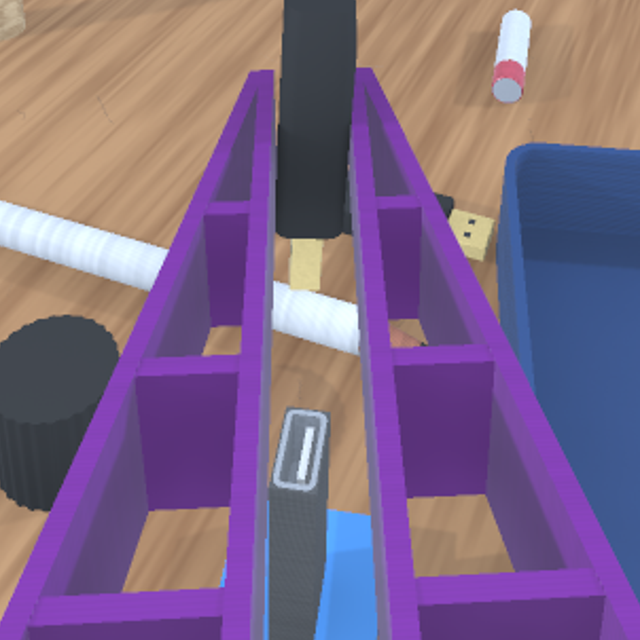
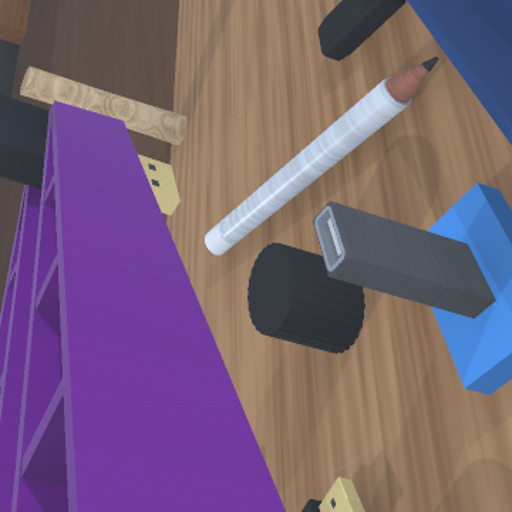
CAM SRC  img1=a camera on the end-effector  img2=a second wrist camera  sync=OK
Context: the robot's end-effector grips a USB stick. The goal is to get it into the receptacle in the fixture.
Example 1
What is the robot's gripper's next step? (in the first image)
Twist the USB stick 10° clockwise, as seen from its tail end. Then slide it straight in.
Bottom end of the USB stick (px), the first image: [304, 261]
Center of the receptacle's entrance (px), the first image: [300, 448]
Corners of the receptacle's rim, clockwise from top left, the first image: [292, 413], [322, 417], [309, 486], [278, 481]
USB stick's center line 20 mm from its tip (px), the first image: [310, 157]
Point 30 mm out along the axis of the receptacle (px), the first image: [303, 315]
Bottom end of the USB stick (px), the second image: [171, 189]
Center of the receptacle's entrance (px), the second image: [329, 237]
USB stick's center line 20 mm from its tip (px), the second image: [90, 163]
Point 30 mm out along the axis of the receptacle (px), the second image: [216, 203]
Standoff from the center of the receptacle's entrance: 41 mm
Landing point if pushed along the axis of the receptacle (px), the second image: [329, 237]
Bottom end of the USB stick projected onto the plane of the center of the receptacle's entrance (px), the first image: [300, 448]
